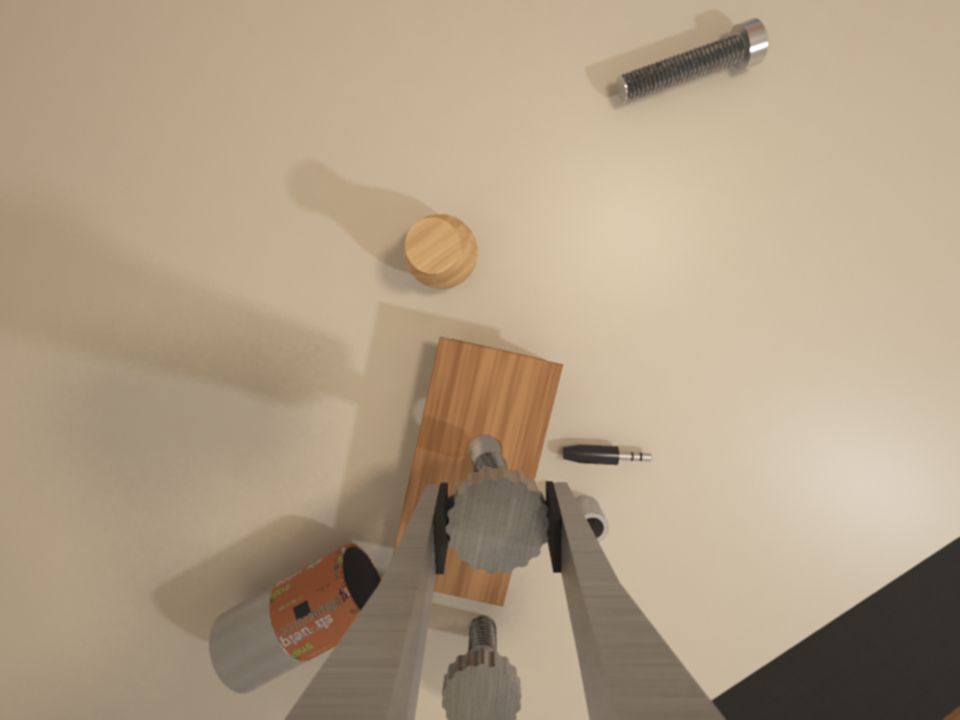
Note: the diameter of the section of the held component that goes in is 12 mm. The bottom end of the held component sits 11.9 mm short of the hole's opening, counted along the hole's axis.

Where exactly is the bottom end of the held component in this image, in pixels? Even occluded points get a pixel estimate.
(490, 465)

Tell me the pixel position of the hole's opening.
(484, 452)

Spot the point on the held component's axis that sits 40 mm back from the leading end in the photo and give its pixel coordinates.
(497, 521)

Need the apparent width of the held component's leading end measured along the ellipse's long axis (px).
33 px

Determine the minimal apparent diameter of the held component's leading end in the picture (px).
31 px

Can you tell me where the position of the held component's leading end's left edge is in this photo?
(473, 465)

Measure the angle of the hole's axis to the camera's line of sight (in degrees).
17°

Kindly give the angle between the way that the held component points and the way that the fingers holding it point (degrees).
4°

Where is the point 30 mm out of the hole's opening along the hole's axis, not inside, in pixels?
(483, 480)

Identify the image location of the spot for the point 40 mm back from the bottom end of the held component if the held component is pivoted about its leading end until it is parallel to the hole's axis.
(490, 512)

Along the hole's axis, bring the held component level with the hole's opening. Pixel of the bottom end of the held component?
(490, 455)

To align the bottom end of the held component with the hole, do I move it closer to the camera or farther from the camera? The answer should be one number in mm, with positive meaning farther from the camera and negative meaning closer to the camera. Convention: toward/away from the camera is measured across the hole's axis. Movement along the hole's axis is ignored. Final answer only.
-1

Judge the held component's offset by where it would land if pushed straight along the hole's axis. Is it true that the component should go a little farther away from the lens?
No

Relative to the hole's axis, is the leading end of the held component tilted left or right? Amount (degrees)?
Left, 3°

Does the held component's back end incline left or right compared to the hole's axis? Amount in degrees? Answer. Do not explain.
Right, 3°

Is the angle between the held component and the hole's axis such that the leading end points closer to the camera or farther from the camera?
Closer
